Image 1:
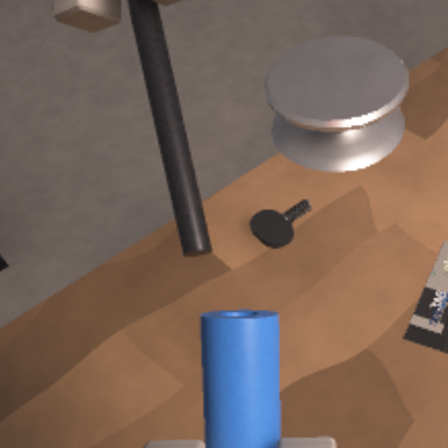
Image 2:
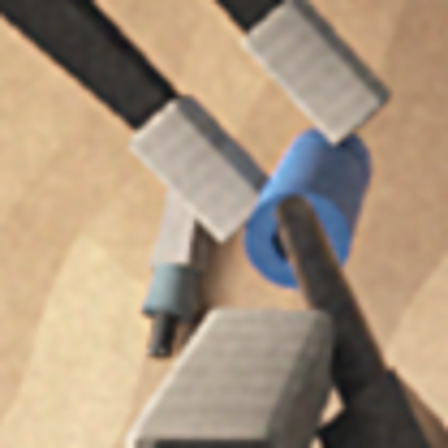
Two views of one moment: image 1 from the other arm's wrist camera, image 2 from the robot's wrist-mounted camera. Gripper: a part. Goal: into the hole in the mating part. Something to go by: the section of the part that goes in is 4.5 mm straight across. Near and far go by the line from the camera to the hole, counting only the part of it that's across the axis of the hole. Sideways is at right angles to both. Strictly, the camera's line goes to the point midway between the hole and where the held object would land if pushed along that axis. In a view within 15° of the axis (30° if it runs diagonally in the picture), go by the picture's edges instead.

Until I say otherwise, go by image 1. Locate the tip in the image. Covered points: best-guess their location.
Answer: (198, 253)

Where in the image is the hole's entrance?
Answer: (239, 313)

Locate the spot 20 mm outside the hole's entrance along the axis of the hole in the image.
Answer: (236, 187)

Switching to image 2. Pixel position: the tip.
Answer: (294, 213)

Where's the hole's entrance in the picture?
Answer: (297, 241)

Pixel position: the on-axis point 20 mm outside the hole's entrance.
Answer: (268, 308)

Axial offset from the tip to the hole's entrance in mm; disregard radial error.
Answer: 10 mm

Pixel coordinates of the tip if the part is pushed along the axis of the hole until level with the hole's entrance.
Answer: (306, 187)

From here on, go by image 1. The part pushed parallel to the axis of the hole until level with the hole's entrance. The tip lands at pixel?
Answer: (200, 317)

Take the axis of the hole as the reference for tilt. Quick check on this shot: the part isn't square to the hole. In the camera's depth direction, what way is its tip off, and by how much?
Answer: Toward the camera, 12°

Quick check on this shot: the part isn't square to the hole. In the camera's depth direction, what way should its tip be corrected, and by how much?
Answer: Away from the camera, 12°

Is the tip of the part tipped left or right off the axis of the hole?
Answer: Right

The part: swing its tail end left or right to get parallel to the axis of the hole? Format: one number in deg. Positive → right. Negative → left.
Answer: 10

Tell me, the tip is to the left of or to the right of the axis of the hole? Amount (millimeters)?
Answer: 6 mm left

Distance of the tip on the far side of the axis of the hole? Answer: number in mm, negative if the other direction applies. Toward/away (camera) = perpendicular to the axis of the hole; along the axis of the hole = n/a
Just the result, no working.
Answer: -3

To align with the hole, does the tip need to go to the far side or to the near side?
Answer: Far side

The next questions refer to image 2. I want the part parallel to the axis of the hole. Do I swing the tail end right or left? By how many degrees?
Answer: 14° left

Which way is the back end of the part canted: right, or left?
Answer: It's canted right.
